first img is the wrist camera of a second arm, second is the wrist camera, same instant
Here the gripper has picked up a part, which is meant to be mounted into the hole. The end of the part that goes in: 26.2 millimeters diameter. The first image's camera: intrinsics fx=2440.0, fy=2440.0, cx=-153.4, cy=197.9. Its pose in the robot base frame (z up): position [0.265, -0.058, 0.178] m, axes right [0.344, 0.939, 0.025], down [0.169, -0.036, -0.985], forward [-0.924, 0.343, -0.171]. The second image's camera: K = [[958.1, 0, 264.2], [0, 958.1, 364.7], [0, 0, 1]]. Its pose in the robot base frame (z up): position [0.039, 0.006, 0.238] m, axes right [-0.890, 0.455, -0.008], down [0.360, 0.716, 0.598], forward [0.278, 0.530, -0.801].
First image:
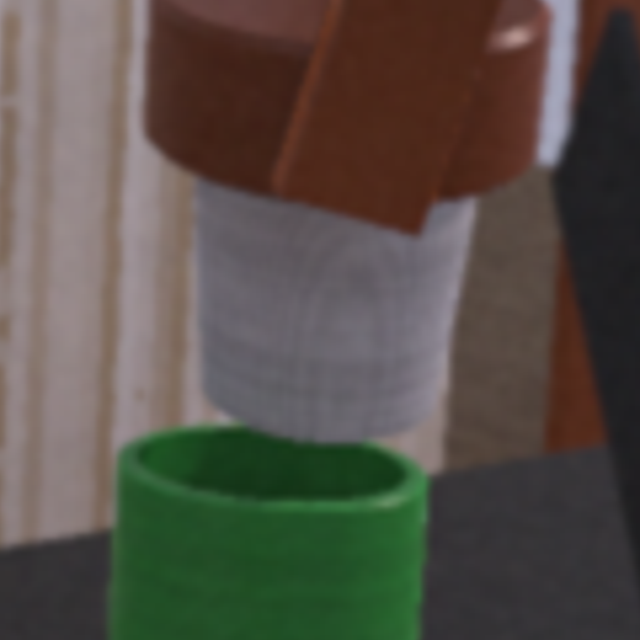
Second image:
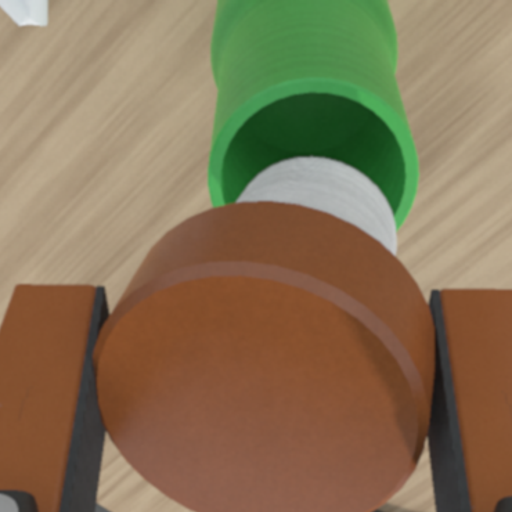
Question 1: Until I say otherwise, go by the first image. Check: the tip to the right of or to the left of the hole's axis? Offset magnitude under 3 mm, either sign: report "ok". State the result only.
Right
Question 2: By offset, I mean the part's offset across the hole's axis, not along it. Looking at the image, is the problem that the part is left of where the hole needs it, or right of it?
It's right of it.
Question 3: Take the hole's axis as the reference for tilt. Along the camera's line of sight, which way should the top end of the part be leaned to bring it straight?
Away from the camera
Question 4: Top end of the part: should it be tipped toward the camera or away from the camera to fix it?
away
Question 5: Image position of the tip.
(317, 390)
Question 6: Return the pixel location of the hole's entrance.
(270, 463)
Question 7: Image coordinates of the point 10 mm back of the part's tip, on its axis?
(324, 296)
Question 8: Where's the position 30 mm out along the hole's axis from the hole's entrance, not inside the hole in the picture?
(287, 162)
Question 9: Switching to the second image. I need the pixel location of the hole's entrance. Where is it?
(313, 182)
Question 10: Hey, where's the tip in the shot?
(314, 233)
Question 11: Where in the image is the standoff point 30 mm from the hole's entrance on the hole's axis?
(321, 295)
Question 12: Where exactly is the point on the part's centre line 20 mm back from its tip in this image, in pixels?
(288, 311)
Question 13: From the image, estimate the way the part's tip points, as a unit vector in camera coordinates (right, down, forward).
[0.20, -0.59, 0.78]
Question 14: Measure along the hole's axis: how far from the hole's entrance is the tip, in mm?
7.6 mm
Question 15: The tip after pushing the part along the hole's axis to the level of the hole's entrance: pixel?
(312, 207)
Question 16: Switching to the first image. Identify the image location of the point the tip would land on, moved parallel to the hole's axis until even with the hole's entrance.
(313, 465)
